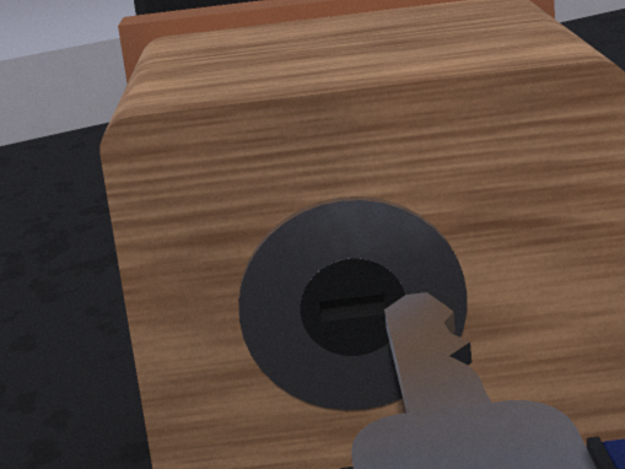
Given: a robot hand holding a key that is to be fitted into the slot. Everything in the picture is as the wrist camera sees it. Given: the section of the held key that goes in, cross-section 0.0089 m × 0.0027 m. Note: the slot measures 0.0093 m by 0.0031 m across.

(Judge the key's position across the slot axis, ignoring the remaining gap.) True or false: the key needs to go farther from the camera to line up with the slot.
True

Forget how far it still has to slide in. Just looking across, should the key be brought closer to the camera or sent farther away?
farther away

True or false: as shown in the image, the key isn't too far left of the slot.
True

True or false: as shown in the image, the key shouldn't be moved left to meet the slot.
False

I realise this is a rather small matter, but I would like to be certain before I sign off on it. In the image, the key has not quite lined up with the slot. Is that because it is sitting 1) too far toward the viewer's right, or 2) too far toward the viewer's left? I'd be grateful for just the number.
1
